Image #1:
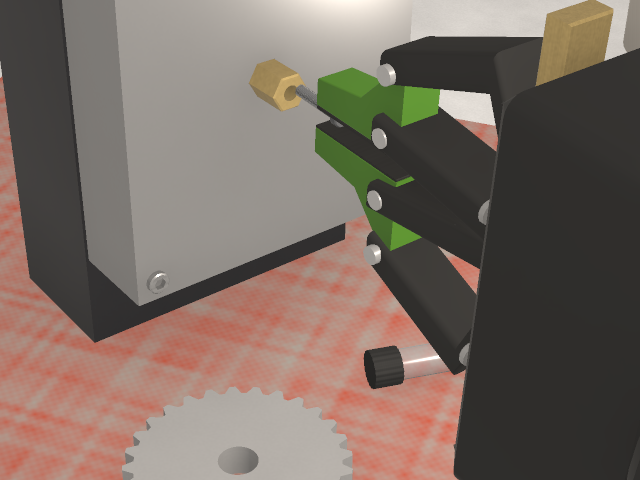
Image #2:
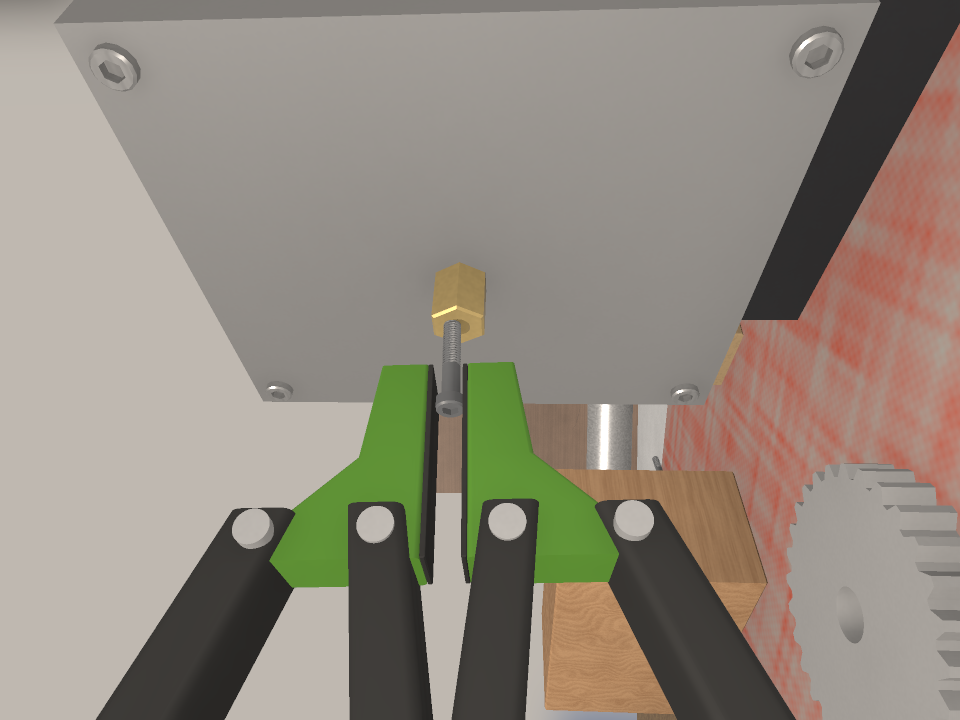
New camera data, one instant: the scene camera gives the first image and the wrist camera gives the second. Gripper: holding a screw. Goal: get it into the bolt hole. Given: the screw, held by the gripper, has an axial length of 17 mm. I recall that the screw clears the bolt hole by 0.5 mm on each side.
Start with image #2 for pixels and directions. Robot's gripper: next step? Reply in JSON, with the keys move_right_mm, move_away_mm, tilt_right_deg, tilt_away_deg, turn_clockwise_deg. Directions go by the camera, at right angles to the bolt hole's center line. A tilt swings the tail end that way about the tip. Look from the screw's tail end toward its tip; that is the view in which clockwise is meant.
{"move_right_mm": 1.0, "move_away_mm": 1.7, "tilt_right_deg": -2, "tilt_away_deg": 0, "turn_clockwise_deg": 0}
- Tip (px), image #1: (299, 89)
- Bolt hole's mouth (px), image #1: (290, 93)
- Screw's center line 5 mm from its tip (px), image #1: (312, 98)
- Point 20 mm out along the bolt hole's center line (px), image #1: (342, 125)
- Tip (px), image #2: (452, 325)
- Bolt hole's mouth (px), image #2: (458, 326)
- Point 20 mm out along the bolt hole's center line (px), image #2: (451, 429)
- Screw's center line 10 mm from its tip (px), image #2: (451, 374)
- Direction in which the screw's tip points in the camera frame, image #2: [-0.01, -0.80, 0.60]
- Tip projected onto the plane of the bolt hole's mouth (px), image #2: (452, 319)
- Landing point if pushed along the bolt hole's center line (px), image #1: (297, 88)
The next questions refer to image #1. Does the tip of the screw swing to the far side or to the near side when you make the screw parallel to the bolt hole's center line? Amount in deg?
1° to the far side
